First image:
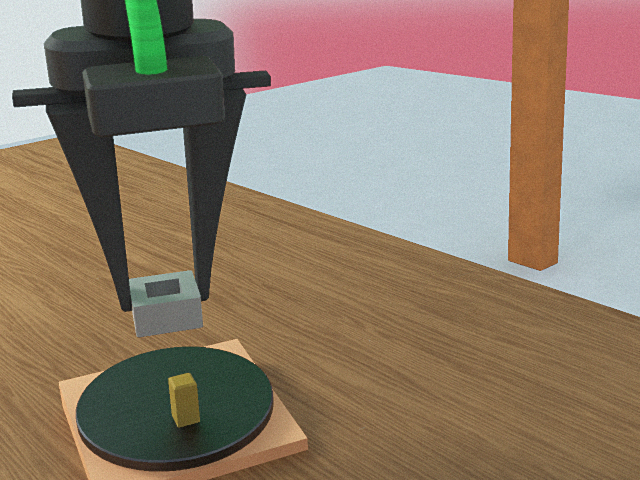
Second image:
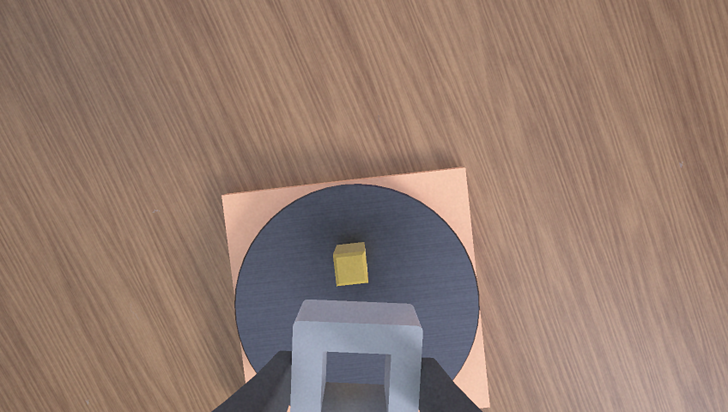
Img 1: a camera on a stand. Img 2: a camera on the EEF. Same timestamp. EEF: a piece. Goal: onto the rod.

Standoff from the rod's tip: 28 mm
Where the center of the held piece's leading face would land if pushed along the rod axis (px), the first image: [170, 359]
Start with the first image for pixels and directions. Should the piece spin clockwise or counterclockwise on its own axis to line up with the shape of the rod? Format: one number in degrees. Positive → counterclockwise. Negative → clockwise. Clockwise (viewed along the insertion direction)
9
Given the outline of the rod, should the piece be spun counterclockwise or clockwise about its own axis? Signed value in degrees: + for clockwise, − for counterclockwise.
-9
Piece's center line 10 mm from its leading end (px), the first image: [165, 302]
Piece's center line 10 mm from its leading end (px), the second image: [355, 370]
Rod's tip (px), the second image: [350, 269]
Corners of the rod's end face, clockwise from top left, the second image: [336, 257], [362, 254], [365, 280], [339, 283]
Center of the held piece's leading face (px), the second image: [356, 355]
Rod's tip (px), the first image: [182, 379]
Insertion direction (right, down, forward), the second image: [0.01, -0.04, 1.00]
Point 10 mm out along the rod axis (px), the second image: [349, 274]
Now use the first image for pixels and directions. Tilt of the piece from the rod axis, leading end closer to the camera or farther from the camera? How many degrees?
2° closer
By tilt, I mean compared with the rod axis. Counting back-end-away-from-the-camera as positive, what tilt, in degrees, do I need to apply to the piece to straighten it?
-2 degrees
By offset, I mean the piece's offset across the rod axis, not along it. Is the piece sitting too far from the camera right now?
Yes
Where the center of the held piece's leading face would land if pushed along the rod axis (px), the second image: [357, 325]
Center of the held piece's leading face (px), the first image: [166, 317]
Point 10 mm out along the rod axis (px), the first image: [180, 364]
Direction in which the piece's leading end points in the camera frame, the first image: [0.03, 0.92, 0.39]
